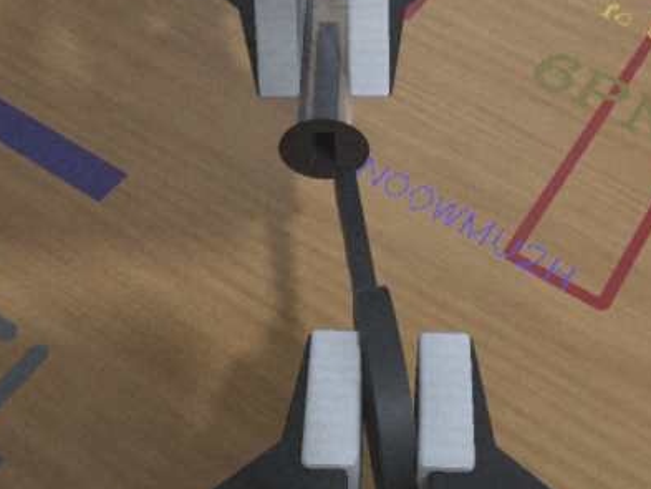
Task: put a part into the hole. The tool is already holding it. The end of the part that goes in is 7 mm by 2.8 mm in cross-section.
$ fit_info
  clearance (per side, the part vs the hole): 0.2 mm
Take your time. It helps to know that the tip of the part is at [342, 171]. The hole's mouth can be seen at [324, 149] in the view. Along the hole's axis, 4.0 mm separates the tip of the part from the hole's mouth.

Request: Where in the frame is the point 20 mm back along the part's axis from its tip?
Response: [364, 289]

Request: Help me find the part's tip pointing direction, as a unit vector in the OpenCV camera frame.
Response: [-0.16, -0.74, 0.65]

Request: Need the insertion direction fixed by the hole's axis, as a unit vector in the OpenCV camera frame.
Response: [0.00, -0.75, 0.66]

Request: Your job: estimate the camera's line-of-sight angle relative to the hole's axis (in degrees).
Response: 49

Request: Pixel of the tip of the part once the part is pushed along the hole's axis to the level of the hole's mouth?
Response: [343, 149]

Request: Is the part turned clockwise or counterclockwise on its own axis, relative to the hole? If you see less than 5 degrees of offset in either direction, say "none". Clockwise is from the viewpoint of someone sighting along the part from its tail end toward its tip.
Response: none

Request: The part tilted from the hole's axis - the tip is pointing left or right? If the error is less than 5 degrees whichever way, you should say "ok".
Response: Left

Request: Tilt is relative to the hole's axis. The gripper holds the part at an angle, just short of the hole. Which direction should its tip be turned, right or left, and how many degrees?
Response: Right, 9 degrees
